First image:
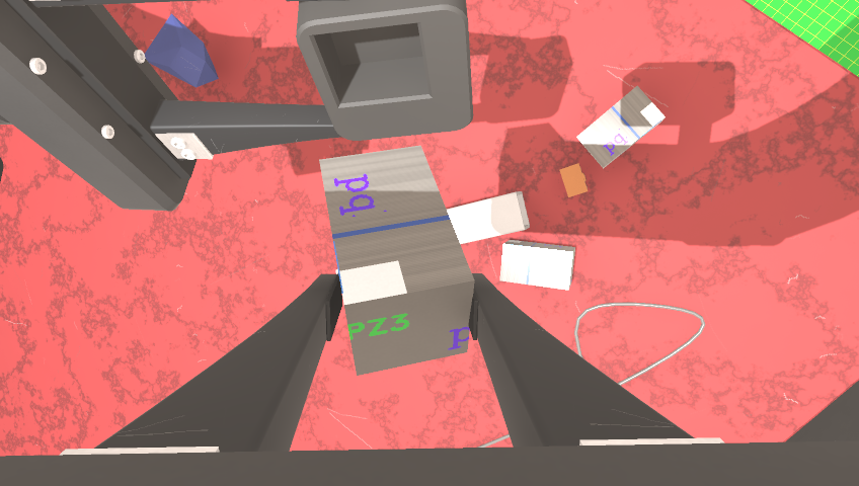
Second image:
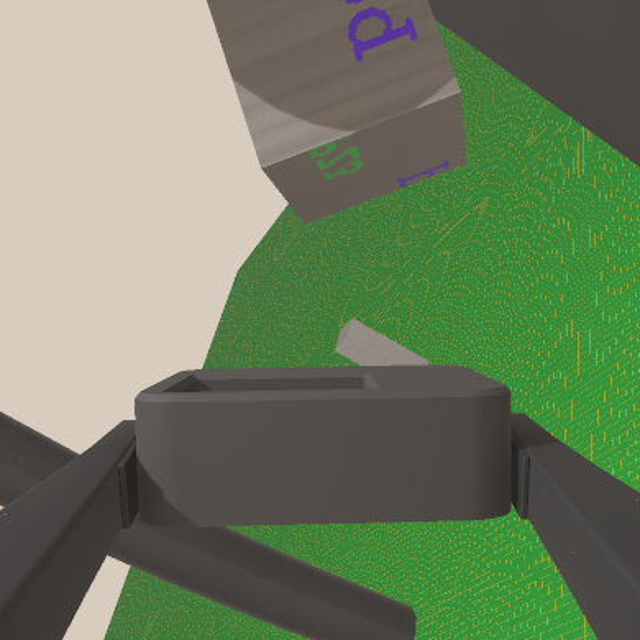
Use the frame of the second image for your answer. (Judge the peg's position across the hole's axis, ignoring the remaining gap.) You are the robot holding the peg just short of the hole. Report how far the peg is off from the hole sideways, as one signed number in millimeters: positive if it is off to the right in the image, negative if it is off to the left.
+16.1 mm

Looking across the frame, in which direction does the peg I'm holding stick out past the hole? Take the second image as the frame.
To the right.

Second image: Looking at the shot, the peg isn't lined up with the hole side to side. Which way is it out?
Right

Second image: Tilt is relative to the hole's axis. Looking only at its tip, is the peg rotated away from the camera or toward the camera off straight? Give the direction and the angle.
Toward the camera, 14°

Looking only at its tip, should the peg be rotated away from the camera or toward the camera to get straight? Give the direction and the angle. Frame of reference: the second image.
Away from the camera, 14°

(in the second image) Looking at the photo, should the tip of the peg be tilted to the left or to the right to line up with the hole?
To the left.

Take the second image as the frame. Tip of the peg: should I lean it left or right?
Left.

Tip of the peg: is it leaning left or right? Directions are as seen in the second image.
Right.

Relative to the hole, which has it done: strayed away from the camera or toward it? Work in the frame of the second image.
toward

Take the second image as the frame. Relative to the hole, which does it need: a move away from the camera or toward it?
away
